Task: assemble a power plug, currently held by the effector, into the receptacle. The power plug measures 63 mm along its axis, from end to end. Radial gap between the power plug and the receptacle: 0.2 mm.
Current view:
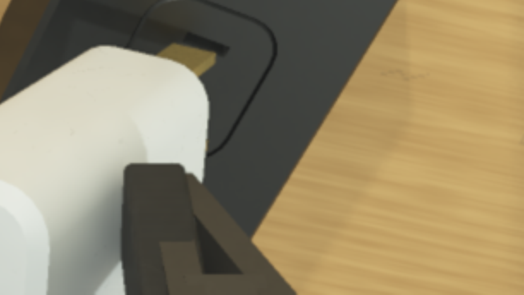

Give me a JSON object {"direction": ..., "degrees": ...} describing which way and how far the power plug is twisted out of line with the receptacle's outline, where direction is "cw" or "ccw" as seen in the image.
{"direction": "ccw", "degrees": 22.9}

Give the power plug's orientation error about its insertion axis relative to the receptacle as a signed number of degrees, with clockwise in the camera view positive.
-22.9°

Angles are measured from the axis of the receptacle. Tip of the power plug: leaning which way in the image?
Right

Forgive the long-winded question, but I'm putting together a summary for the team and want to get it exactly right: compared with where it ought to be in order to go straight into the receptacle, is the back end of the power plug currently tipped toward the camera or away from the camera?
Toward

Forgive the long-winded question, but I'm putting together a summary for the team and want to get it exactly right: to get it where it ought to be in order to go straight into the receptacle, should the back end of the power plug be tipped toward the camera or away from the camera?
Away
